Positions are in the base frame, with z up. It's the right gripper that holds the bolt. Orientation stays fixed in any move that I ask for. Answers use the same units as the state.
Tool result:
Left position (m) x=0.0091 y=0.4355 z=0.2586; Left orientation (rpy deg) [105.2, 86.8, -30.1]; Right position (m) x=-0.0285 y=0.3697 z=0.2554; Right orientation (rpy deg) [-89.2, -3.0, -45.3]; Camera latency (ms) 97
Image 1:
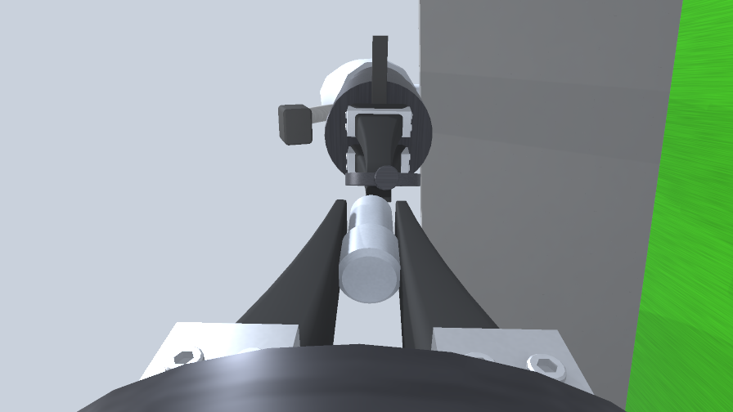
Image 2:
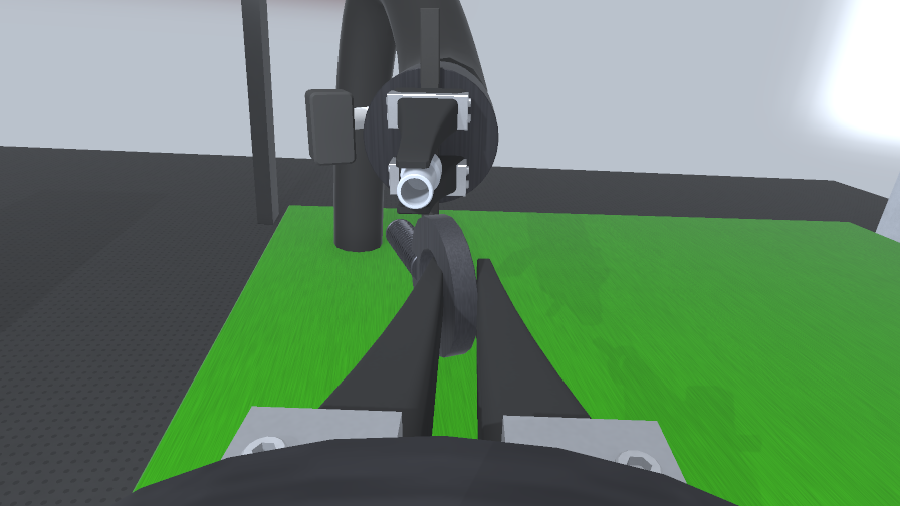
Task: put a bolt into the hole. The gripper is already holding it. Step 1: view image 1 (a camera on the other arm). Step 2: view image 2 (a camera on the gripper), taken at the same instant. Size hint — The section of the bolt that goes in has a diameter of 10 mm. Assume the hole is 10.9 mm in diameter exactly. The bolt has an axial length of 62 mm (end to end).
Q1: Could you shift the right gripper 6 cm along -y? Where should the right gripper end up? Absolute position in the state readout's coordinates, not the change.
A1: x=-0.0285 y=0.3097 z=0.2554
